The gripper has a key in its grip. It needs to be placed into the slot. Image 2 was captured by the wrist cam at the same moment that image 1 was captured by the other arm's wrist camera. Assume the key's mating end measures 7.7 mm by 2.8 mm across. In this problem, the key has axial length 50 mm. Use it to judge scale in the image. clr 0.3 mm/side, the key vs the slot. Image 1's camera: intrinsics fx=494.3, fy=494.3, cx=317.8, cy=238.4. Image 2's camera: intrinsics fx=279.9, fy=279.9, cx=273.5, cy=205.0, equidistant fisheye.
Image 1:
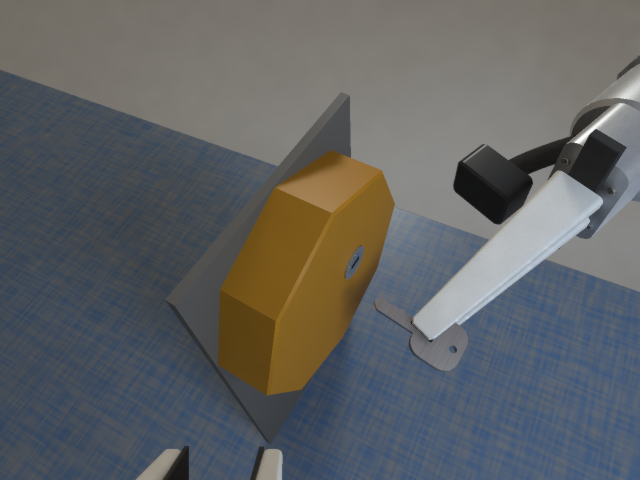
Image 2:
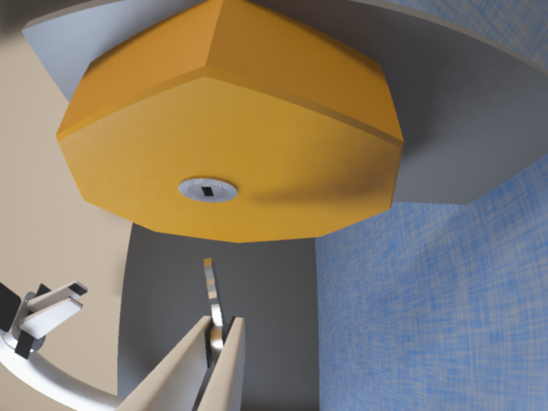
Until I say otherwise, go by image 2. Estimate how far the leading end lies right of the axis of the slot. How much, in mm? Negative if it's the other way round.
2.0

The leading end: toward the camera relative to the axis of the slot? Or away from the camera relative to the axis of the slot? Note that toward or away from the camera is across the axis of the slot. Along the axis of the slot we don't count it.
Away

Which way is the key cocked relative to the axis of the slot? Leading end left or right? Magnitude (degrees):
Left, 12 deg

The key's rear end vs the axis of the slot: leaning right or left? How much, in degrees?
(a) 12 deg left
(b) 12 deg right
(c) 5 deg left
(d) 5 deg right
b
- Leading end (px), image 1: [375, 300]
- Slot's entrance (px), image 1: [355, 262]
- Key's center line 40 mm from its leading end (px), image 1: [443, 344]
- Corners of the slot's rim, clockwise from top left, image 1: [358, 255], [358, 258], [351, 270], [351, 267]
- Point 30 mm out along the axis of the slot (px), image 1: [405, 287]
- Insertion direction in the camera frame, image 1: [-0.85, -0.40, 0.34]
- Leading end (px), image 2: [208, 258]
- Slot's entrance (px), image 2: [207, 191]
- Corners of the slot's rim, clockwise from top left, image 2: [200, 186], [211, 186], [214, 196], [204, 196]
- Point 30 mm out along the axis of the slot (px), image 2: [201, 282]
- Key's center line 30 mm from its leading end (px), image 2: [223, 340]
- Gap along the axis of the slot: 20.1 mm
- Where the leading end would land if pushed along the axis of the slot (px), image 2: [212, 206]
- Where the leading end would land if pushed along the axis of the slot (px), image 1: [341, 283]

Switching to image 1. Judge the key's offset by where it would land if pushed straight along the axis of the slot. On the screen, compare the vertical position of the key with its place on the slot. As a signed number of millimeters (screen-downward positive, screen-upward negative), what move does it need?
-13.0 mm
